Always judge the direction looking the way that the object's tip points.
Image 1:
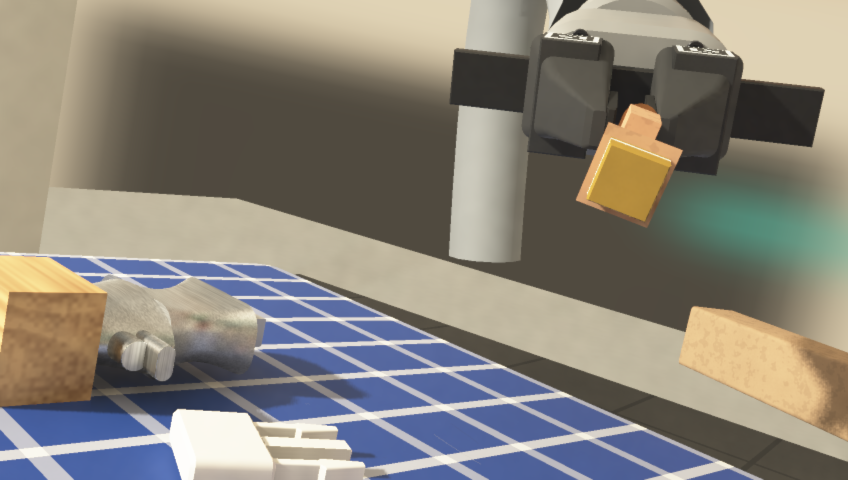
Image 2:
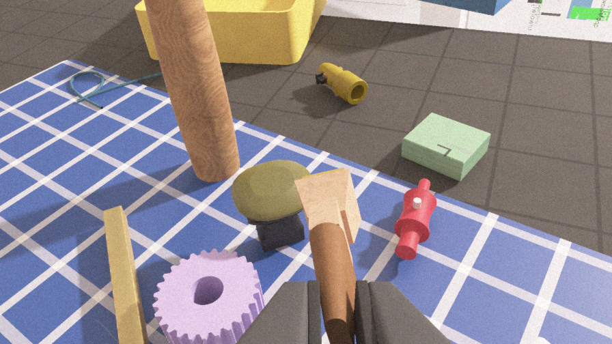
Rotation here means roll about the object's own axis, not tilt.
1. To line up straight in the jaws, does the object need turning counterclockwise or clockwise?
Clockwise
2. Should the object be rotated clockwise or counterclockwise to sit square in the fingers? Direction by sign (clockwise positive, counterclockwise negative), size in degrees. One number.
14
